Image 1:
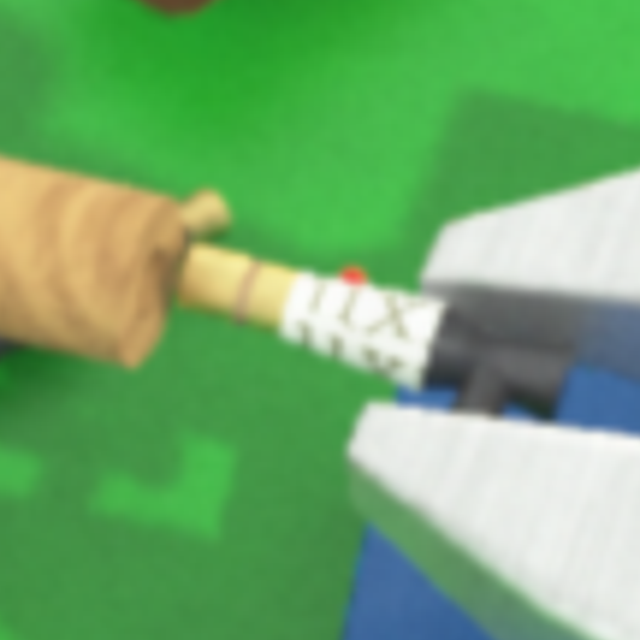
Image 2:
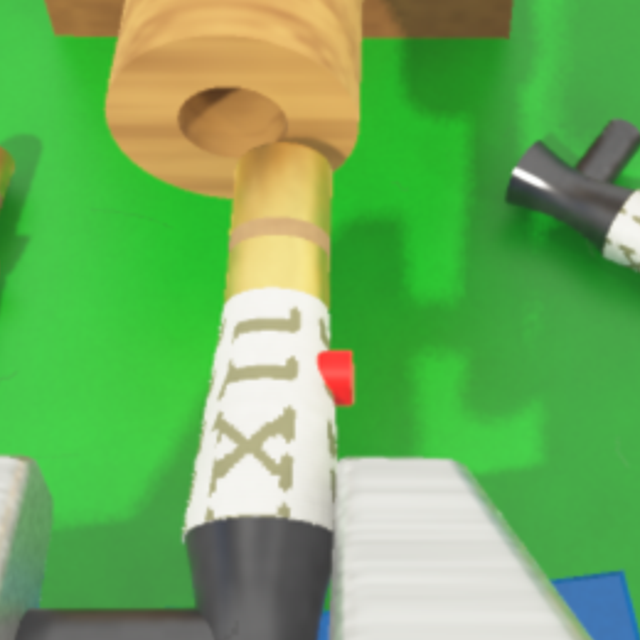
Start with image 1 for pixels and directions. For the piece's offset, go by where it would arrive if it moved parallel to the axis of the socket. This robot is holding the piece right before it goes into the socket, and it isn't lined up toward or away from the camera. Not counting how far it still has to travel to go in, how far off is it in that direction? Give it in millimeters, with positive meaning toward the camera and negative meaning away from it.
-4 mm
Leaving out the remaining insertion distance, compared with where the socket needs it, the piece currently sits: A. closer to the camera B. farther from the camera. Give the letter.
B
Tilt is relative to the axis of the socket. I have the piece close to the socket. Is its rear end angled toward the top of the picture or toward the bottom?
Bottom
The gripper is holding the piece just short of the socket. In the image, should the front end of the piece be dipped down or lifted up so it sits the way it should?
down
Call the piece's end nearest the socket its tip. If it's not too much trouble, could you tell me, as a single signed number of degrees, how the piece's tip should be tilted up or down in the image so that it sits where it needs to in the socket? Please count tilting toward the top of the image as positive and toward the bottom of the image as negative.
-3°
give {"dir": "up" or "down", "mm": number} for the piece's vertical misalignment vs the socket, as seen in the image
{"dir": "up", "mm": 2}
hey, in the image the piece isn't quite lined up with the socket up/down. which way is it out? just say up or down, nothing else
up
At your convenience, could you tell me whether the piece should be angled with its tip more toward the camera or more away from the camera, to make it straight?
Away
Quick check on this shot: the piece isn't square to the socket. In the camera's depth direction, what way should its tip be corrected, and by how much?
Away from the camera, 4°
